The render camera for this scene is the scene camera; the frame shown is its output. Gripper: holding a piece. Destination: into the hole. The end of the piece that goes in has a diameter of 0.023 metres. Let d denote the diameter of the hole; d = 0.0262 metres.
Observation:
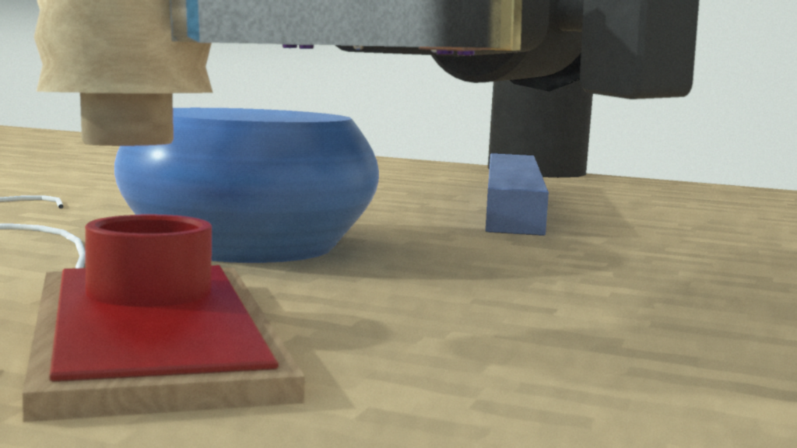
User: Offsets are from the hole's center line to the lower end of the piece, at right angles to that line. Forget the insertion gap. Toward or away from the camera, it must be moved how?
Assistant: Away from the camera

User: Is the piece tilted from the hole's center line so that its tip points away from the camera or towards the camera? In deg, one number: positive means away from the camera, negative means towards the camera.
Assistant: -2

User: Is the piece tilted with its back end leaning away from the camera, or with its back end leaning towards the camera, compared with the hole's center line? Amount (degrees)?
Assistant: 2 deg away

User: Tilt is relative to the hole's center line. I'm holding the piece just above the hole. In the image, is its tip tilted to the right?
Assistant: Yes

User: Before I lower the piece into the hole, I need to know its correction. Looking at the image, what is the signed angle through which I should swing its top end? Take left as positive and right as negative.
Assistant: -2°
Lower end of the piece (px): (128, 143)
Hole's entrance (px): (149, 224)
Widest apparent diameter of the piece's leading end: 87 px
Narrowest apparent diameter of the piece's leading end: 5 px
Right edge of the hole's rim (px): (198, 224)
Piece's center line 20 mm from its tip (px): (126, 65)
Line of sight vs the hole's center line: 80 deg
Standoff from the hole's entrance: 22.3 mm
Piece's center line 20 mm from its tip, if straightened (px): (128, 65)
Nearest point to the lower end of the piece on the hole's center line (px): (149, 141)
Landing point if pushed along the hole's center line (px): (128, 227)
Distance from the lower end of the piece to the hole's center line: 7.7 mm
